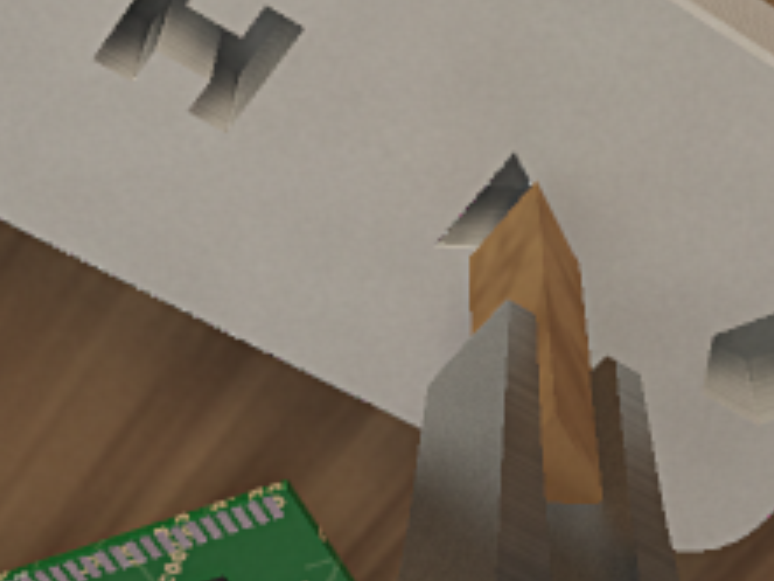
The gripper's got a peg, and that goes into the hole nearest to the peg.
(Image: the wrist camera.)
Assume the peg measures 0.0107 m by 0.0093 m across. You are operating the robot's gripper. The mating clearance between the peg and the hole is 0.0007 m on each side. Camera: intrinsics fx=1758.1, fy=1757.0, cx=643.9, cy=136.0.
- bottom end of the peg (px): [528, 234]
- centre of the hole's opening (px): [506, 218]
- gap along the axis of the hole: 6.8 mm
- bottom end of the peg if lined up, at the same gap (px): [507, 259]
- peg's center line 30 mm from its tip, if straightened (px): [536, 452]
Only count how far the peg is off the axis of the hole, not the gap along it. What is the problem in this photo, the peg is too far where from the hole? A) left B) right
B
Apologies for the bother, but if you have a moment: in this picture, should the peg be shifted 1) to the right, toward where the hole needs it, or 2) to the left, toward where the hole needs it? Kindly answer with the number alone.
2
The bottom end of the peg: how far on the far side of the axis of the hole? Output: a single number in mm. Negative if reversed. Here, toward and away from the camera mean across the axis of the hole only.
-2.9
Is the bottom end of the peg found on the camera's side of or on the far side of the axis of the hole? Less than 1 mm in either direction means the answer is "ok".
camera's side
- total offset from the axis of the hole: 3.5 mm
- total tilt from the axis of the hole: 2°
